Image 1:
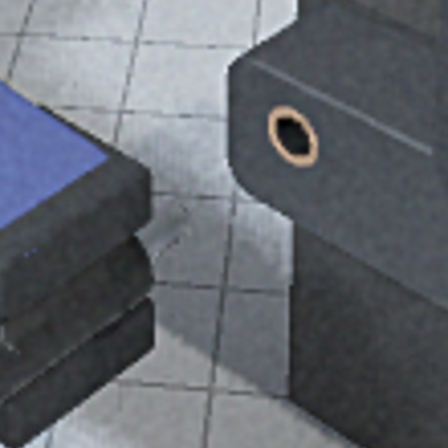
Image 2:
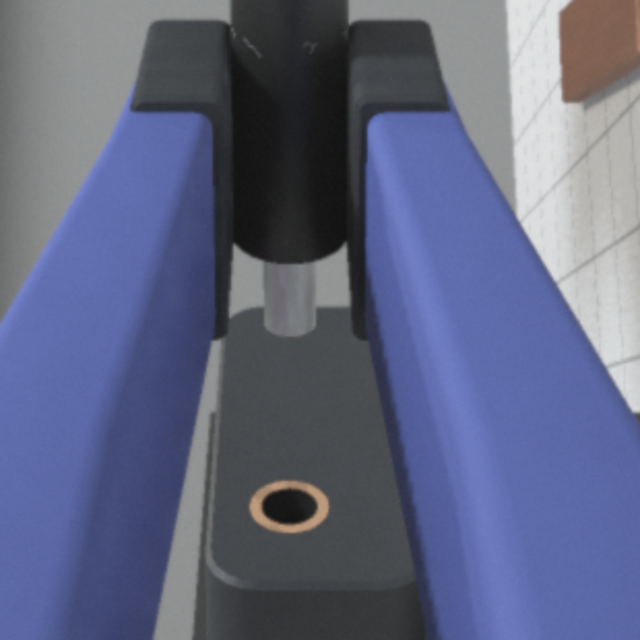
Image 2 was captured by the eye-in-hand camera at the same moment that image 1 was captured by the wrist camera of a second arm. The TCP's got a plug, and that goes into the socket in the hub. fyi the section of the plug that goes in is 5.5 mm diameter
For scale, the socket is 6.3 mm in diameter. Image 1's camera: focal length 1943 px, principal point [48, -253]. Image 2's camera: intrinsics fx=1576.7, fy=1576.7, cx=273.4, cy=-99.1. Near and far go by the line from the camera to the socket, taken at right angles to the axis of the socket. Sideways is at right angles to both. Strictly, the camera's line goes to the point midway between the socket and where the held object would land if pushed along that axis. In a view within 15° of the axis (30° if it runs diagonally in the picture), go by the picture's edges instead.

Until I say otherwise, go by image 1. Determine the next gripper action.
It's lined up and straight, so slide it straight in.

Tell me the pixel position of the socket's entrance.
[292, 136]

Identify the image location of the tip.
[179, 214]

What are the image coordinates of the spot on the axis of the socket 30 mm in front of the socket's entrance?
[139, 243]

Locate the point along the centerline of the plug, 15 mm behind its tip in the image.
[96, 272]

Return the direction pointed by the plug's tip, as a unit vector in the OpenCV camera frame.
[0.72, -0.32, 0.62]

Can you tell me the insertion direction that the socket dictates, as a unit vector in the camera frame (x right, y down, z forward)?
[0.72, -0.32, 0.62]

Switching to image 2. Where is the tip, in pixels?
[290, 329]

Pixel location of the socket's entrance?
[289, 506]

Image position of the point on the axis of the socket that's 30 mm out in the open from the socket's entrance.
[288, 262]

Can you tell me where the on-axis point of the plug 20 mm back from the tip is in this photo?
[289, 156]

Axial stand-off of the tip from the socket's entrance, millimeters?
22.3 mm

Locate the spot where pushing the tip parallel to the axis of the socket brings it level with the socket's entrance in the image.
[290, 508]

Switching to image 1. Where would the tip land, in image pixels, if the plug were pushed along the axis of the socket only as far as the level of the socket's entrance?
[291, 136]

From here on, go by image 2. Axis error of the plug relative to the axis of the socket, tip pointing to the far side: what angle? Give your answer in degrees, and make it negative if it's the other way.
0
